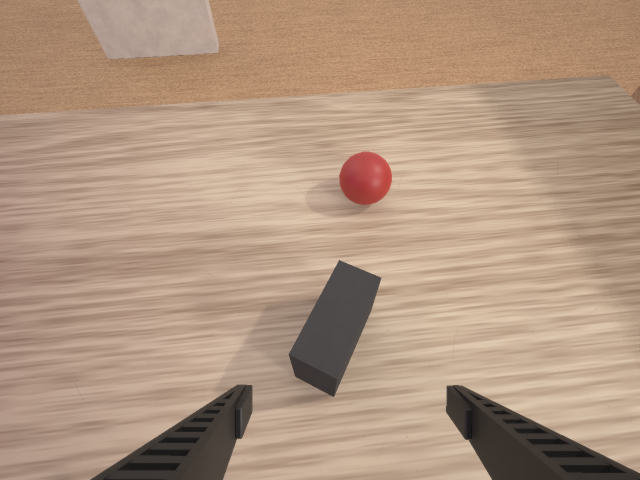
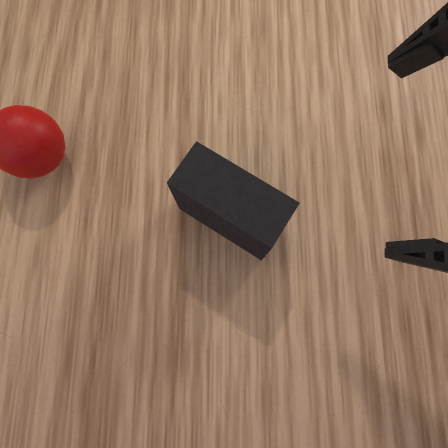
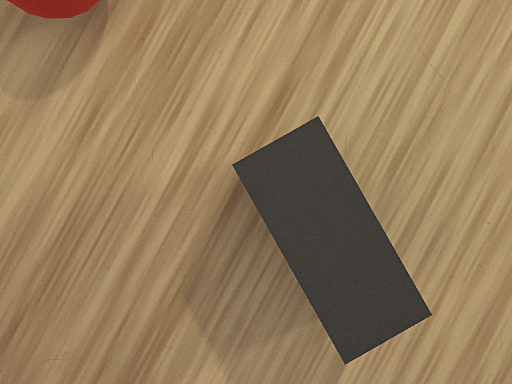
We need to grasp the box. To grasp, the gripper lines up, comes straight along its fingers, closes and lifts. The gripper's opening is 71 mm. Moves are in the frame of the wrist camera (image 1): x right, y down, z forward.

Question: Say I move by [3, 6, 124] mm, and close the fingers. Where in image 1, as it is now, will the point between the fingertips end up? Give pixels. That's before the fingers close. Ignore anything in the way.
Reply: [338, 328]

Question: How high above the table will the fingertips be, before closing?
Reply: 25 mm

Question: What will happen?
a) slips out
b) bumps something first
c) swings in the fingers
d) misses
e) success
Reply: e

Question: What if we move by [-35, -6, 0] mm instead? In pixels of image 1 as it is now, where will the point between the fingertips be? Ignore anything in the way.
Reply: [253, 382]

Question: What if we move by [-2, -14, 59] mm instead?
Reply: [335, 321]

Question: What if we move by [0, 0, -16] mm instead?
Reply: [353, 422]

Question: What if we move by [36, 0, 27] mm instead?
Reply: [423, 370]

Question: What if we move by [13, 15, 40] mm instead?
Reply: [368, 391]

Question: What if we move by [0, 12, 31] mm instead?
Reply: [343, 394]

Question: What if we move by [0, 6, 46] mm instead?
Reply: [341, 368]
